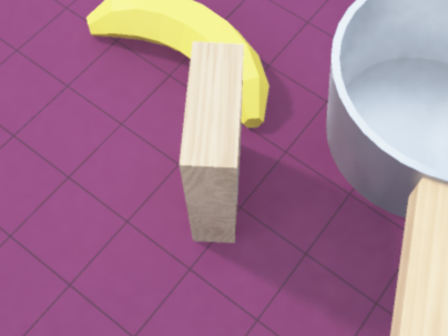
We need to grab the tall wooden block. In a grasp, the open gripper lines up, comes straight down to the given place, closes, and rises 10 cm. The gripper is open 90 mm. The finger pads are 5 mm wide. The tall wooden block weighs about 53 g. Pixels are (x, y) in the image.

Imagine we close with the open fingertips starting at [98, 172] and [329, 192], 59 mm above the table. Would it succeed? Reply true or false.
true
